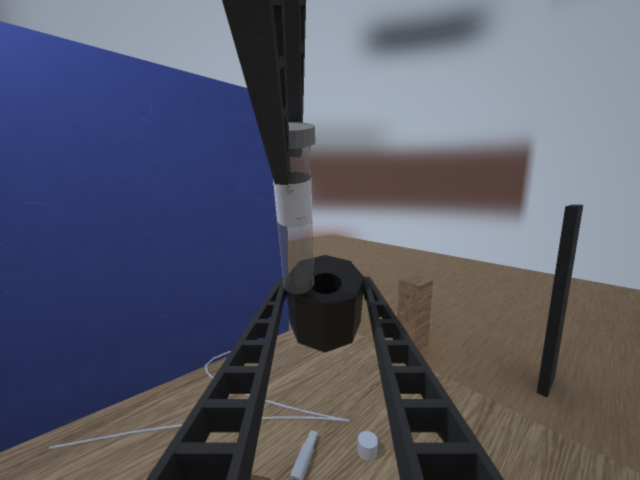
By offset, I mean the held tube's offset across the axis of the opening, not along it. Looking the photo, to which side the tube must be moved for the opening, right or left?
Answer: Right
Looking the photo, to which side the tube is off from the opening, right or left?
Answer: Left
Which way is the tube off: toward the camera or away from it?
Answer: Toward the camera, 6 mm.
